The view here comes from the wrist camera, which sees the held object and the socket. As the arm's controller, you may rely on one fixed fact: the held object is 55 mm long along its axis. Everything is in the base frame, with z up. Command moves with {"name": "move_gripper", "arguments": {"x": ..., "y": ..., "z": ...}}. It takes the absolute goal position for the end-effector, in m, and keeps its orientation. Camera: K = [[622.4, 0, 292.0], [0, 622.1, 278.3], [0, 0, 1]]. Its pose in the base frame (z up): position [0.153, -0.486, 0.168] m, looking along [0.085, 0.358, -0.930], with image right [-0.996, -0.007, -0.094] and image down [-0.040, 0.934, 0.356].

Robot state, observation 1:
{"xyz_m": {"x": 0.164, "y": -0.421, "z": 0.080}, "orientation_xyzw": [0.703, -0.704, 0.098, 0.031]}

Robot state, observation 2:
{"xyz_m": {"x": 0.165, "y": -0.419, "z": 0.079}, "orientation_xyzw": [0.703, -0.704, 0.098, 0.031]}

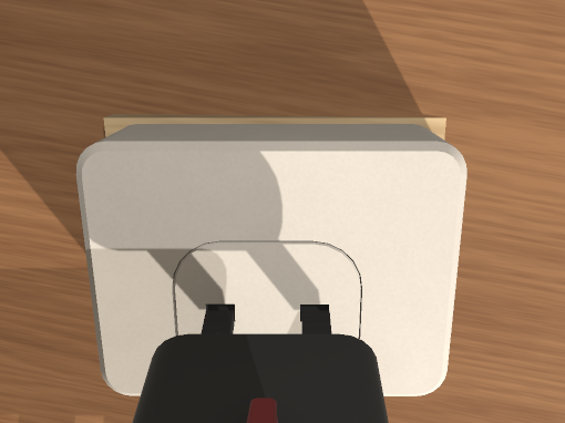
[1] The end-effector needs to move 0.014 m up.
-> {"name": "move_gripper", "arguments": {"x": 0.165, "y": -0.419, "z": 0.093}}
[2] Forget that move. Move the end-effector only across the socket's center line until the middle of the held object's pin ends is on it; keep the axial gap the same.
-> {"name": "move_gripper", "arguments": {"x": 0.165, "y": -0.419, "z": 0.079}}
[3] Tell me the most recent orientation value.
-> [0.703, -0.704, 0.098, 0.031]
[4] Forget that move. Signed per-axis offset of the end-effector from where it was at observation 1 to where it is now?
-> {"x": 0.001, "y": 0.002, "z": -0.001}
